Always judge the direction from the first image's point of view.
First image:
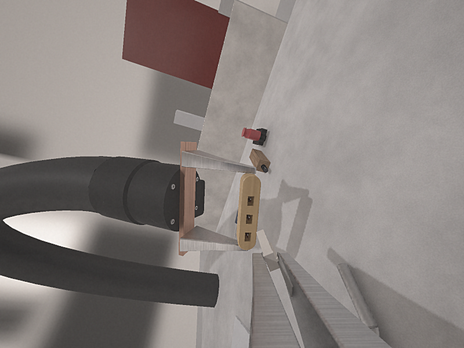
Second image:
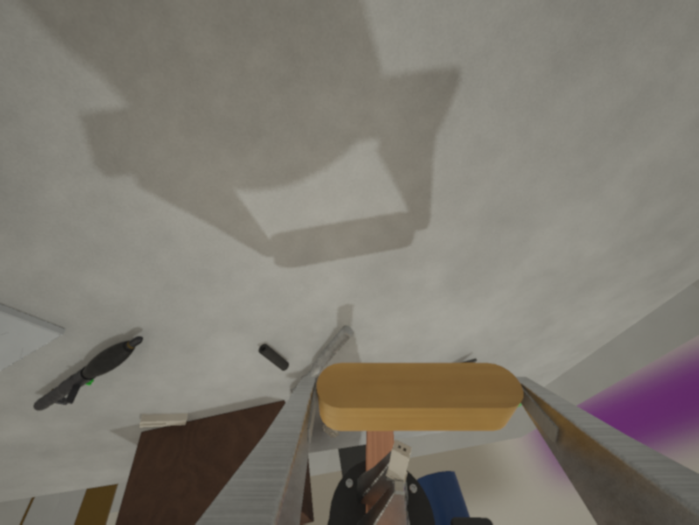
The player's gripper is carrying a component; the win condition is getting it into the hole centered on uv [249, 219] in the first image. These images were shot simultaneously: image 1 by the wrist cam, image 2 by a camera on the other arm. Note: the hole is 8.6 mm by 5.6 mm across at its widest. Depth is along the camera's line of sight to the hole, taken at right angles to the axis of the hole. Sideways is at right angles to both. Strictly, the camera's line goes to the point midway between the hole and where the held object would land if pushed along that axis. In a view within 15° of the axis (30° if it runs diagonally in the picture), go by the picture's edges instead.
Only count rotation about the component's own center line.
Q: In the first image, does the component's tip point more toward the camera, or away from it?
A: Away
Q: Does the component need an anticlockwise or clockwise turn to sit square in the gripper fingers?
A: Clockwise
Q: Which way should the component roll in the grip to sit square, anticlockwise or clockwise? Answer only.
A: Clockwise
